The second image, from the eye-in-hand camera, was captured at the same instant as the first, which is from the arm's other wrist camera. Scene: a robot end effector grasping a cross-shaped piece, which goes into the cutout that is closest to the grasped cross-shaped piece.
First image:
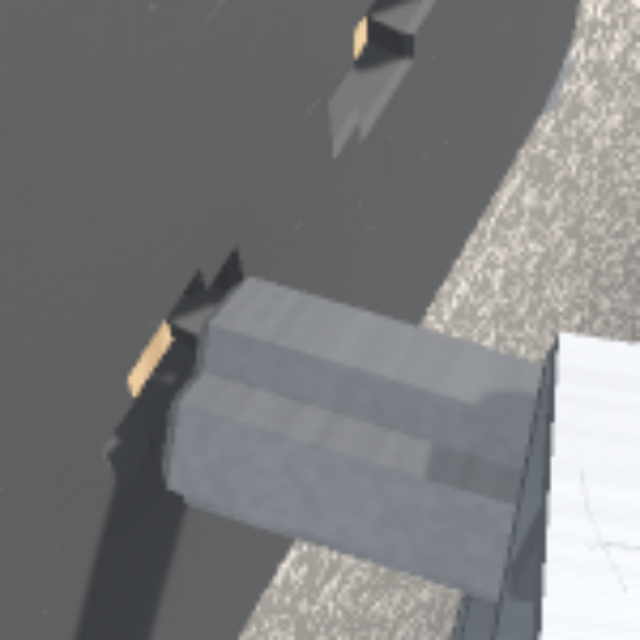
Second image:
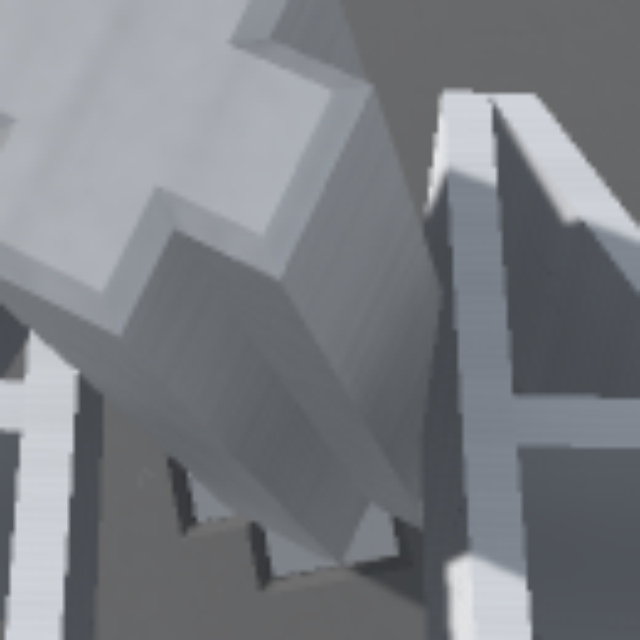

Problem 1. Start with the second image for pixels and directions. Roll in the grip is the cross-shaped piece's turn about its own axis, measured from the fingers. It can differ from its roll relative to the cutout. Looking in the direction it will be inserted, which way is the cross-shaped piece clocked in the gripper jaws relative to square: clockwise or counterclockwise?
Clockwise

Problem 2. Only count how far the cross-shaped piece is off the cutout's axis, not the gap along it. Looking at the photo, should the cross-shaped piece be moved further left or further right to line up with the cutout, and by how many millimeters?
Further left, 1.6 mm

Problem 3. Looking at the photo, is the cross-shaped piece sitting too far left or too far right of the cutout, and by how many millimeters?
Too far right, 1.6 mm

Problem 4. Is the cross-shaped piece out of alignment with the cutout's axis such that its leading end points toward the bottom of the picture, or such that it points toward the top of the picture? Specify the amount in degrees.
Down, 8.8°

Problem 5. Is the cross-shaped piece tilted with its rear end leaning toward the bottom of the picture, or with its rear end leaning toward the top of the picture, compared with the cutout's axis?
Up

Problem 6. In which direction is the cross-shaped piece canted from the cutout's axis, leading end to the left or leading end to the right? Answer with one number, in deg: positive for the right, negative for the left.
4.0

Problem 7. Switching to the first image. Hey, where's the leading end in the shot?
(204, 386)

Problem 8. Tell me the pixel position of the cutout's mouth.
(179, 369)

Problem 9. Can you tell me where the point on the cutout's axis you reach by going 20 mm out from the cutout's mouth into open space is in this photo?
(524, 547)

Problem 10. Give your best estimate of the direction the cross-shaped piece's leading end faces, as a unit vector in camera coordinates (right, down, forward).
[-0.95, -0.27, 0.14]

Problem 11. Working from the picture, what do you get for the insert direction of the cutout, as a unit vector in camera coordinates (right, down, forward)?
[-0.89, -0.42, 0.18]

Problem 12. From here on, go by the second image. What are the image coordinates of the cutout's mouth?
(306, 433)

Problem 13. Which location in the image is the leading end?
(341, 419)

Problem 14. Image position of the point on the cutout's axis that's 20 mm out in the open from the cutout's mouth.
(282, 434)

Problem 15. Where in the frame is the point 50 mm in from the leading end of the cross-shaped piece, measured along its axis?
(139, 107)

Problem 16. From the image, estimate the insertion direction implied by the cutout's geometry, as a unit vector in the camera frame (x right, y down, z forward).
[0.13, 0.26, 0.96]

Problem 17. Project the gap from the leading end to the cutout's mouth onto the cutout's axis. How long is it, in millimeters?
1.2 mm

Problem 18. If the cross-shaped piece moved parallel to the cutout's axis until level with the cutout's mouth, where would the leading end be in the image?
(342, 420)

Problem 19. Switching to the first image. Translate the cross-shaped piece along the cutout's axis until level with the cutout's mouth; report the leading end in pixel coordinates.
(185, 376)
